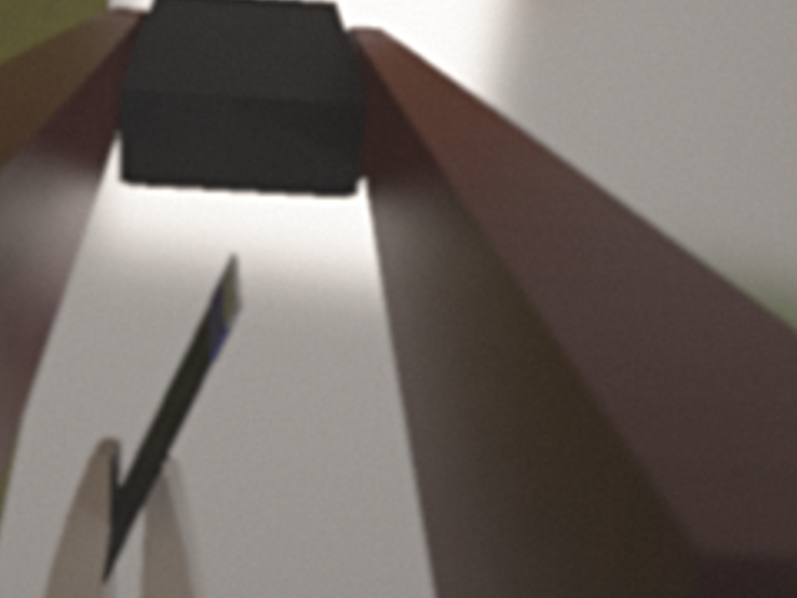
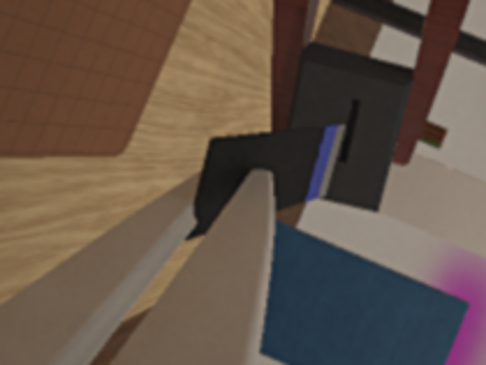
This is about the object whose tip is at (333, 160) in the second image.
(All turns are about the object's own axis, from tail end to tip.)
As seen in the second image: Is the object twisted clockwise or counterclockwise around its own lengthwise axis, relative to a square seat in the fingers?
Clockwise
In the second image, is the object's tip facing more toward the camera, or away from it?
Away
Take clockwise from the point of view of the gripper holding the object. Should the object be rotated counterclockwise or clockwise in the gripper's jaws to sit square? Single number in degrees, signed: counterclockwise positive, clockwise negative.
18
